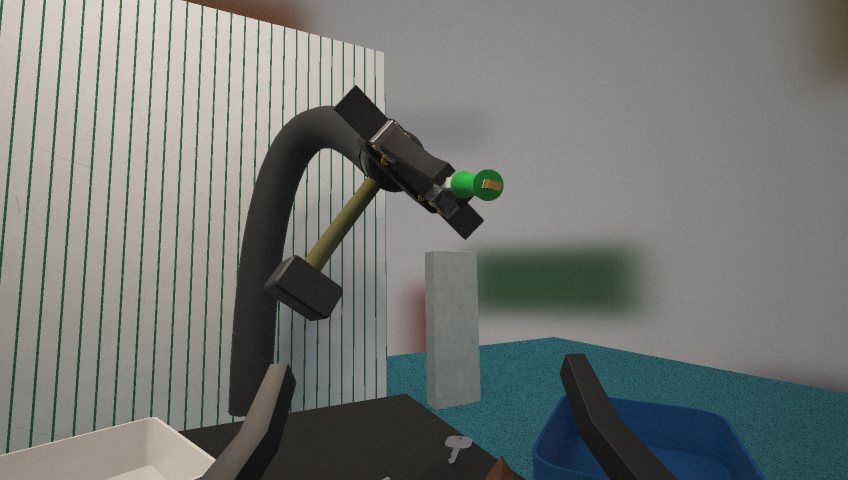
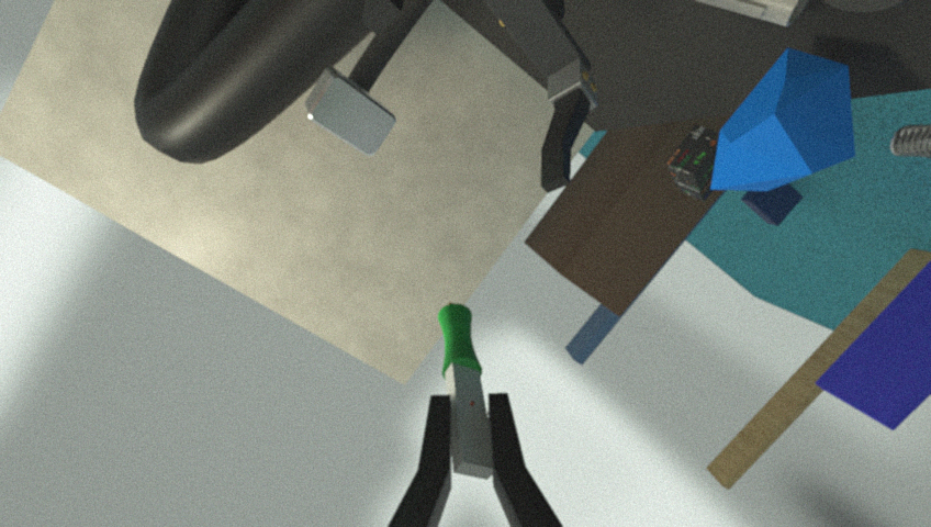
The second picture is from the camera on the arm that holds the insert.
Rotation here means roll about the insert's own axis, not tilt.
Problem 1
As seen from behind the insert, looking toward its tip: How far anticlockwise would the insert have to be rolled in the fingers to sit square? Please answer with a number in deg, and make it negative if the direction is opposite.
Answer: +31

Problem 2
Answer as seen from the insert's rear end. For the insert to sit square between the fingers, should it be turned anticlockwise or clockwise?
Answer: anticlockwise

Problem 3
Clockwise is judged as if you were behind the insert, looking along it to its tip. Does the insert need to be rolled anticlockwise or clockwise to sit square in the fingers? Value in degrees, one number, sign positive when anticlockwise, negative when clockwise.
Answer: +31

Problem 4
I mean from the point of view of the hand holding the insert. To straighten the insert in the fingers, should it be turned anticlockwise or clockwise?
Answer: anticlockwise
